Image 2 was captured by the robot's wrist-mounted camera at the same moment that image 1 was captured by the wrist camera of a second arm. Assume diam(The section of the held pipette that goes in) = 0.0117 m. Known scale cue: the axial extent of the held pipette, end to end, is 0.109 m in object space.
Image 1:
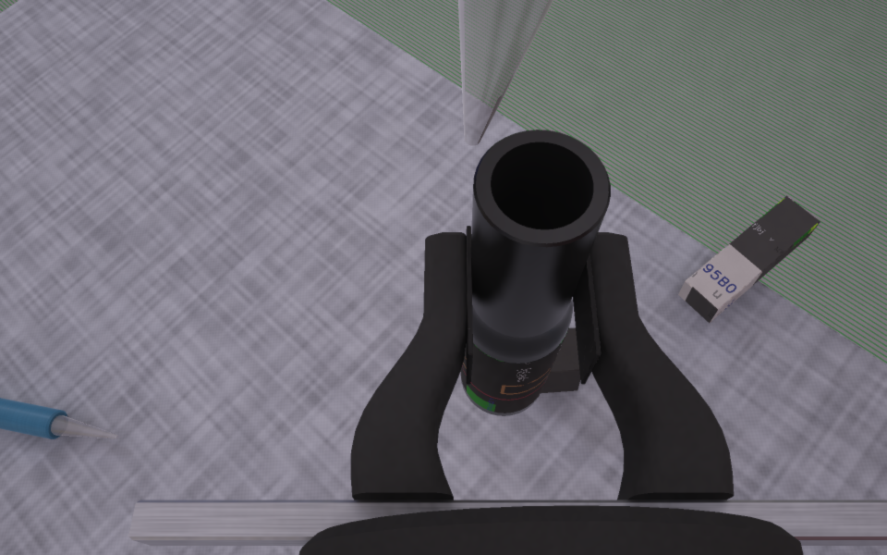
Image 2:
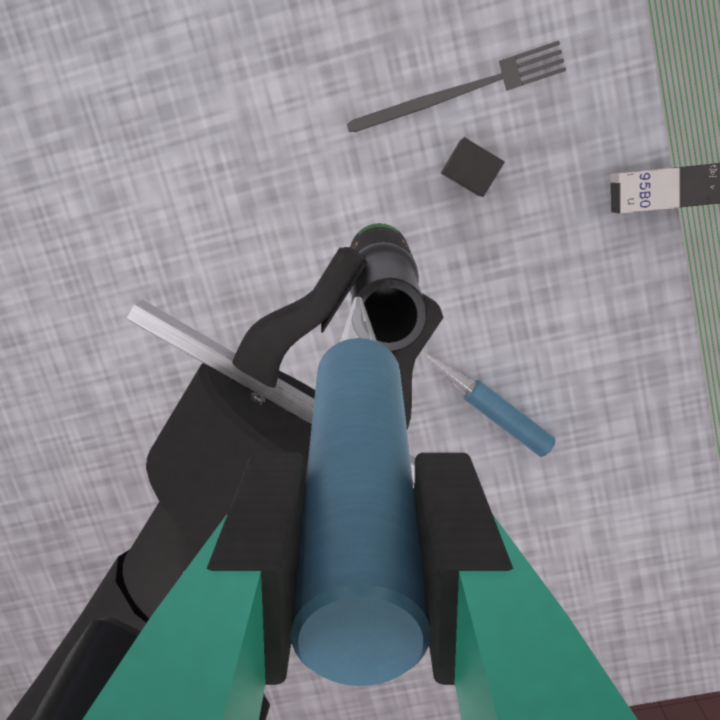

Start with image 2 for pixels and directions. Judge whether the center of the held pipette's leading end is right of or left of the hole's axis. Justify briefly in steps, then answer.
Tip at [357, 300], hole at [389, 315]
Gap along the axis ≈ 10.4 mm
Pushed straight in, it lands at [357, 292]
Its miss has a component of 31.3 px left
Scale that way ≈ 3.65 px/mm
Offset = 31.3 / 3.65 = 8.6 mm
Answer: left

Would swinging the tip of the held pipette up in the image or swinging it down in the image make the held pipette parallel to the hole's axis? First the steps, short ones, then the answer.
Tip at [357, 300]
50 mm back along its center line: [358, 398]
If it were straight, that would be at [357, 361]
The difference has a component of 38.6 px down in the image
At about 4.86 px/mm, that's 38.6 / 4.86 = 7.9 mm
Its rear end leans asin(7.9 / 50) = 9° that way, so its tip points up in the image
Answer: down

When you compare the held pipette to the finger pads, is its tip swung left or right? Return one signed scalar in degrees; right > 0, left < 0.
0

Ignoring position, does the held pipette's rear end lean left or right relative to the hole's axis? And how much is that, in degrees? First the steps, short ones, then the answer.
Tip at [357, 300]
50 mm back along its center line: [358, 398]
If it were straight, that would be at [357, 361]
The difference has a component of 1.1 px right
At about 5.16 px/mm, that's 1.1 / 5.16 = 0.2 mm
Its rear end leans asin(0.2 / 50) = 0° that way
Answer: 0°

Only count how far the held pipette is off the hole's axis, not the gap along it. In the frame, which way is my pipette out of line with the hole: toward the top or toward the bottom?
top
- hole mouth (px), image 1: [542, 184]
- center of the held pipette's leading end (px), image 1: [472, 138]
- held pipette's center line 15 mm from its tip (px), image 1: [486, 76]
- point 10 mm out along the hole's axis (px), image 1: [550, 145]
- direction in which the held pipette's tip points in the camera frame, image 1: [-0.08, 0.29, 0.95]
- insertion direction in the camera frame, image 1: [0.01, 0.42, 0.91]
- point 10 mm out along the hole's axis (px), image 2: [390, 325]
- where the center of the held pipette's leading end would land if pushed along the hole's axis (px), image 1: [471, 179]
